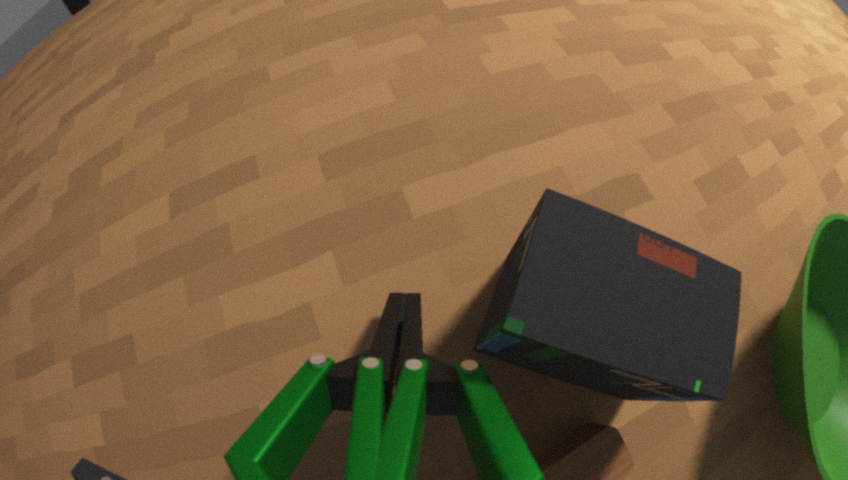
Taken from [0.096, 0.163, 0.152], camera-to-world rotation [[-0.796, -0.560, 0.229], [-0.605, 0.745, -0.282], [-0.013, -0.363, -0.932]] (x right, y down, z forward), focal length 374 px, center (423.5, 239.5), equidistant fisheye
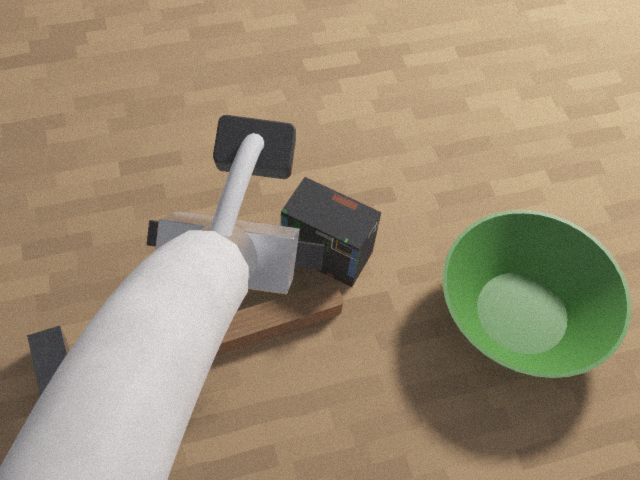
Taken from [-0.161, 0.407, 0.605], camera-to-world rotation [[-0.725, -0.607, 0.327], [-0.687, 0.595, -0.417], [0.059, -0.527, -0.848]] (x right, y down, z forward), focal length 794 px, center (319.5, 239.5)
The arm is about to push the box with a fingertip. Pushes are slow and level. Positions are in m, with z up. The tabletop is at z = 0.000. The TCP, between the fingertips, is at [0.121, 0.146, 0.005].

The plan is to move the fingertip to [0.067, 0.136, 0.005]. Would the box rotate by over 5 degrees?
Yes

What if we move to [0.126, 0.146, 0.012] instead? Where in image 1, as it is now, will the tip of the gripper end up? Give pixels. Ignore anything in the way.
[393, 295]

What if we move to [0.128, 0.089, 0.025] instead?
[476, 172]

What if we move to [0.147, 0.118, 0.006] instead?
[397, 217]

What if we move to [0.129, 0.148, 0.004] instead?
[385, 298]
